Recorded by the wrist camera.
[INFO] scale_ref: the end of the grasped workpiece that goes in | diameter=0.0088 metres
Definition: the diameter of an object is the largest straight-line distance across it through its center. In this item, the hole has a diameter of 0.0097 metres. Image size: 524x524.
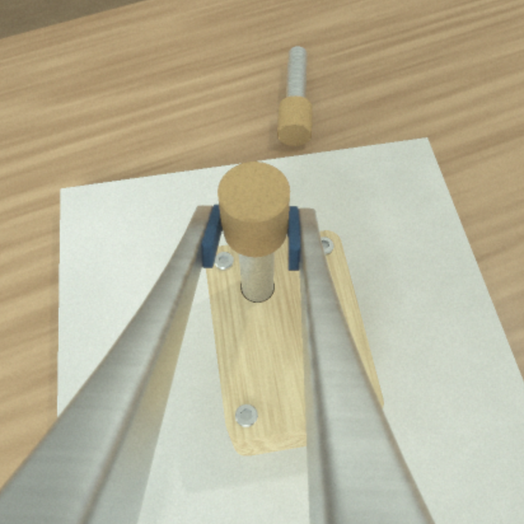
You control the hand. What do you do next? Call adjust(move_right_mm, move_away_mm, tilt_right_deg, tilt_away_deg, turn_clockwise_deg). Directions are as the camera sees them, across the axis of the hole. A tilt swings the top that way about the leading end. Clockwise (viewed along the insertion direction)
adjust(0.0, 0.2, 0, 0, 0)
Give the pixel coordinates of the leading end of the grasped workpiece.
[257, 287]
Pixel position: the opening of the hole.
[257, 286]
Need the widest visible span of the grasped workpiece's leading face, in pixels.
31
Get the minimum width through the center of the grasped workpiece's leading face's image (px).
29
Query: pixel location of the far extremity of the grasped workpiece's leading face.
[257, 273]
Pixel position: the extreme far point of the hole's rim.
[256, 271]
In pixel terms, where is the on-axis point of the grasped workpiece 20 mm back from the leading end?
[256, 254]
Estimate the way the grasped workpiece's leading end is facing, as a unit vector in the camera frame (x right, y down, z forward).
[0.02, 0.46, 0.89]
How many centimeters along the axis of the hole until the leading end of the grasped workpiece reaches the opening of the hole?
0.0 cm
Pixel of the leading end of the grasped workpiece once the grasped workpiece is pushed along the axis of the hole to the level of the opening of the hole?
[257, 287]
